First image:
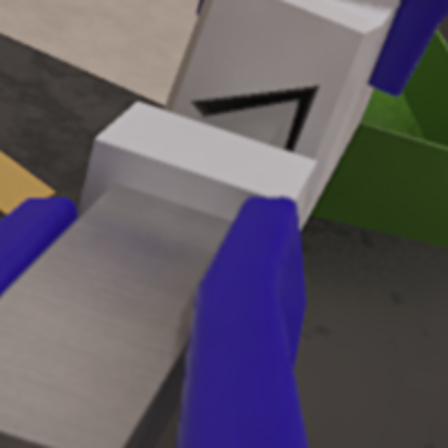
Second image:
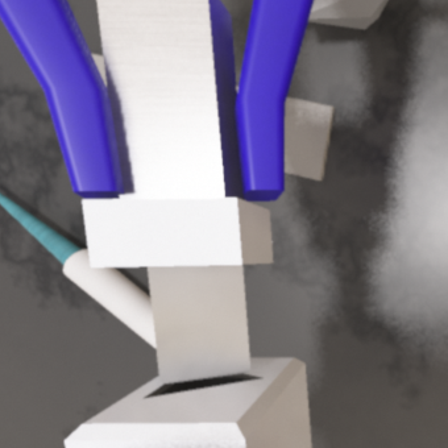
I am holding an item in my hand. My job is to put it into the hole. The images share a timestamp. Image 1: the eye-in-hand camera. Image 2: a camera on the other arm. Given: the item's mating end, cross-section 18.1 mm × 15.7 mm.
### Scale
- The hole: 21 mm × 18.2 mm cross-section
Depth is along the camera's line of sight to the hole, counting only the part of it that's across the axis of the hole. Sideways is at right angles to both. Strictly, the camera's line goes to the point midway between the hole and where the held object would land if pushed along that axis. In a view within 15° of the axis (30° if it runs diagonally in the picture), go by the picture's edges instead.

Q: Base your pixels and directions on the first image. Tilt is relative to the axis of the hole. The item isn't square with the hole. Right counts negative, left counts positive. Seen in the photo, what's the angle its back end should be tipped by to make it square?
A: -2°
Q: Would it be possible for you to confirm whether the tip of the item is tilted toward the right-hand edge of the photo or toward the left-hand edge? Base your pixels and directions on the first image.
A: It is tilted toward the right-hand edge.
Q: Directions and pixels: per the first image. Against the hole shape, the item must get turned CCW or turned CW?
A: CW
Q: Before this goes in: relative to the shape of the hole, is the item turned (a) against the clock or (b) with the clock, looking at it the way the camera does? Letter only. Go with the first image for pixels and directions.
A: a
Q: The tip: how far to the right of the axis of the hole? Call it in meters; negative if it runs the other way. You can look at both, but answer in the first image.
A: 0.000
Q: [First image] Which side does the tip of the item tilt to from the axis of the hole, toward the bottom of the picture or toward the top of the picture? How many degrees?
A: Up, 5°
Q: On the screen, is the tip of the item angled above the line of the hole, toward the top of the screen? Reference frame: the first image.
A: Yes
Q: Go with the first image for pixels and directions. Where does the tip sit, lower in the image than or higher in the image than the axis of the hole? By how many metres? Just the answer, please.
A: 0.000 m
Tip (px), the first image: (258, 134)
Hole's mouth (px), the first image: (261, 130)
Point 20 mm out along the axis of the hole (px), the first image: (223, 174)
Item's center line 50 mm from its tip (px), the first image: (125, 314)
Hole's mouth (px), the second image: (202, 378)
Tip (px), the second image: (203, 373)
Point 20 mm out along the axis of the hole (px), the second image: (190, 289)
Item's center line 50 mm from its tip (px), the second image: (180, 136)
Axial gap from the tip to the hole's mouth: 0.001 m
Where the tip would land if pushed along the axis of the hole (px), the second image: (203, 377)
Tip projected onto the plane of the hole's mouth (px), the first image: (260, 132)
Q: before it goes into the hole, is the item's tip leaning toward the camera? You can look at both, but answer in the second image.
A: yes
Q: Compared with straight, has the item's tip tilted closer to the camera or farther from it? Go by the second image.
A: Closer to the camera.
